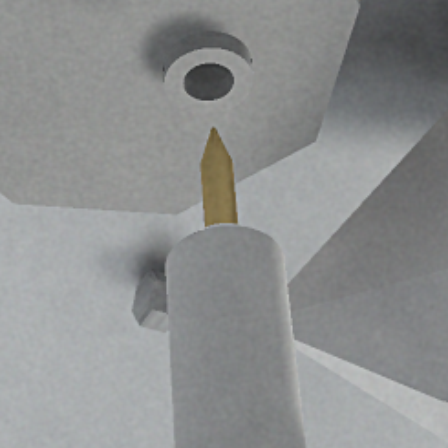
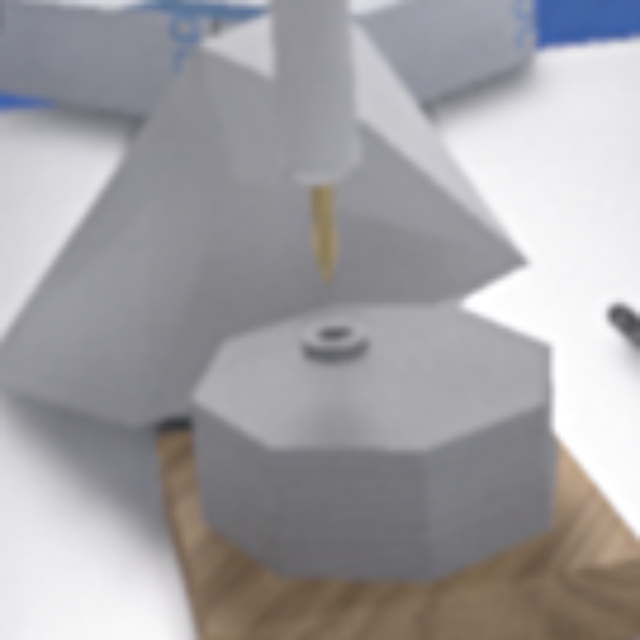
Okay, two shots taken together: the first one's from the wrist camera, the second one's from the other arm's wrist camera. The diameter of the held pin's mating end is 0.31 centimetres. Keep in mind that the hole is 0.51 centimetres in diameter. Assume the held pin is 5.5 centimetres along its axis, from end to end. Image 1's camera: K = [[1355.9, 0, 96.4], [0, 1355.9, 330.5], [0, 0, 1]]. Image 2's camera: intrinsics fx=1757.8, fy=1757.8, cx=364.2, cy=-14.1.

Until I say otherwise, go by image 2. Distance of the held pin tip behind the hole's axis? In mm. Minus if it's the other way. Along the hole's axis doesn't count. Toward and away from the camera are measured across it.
0

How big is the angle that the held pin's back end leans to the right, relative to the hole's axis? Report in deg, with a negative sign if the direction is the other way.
0
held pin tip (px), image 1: [213, 129]
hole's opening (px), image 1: [208, 82]
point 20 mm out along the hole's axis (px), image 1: [220, 232]
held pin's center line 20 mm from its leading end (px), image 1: [227, 291]
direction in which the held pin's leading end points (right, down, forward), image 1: [-0.01, -0.81, 0.59]
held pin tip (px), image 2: [327, 284]
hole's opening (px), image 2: [334, 333]
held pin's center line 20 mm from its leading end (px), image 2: [318, 139]
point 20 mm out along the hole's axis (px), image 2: [324, 191]
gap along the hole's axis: 7 mm
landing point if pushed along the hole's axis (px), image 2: [331, 334]
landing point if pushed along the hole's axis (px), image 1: [209, 78]
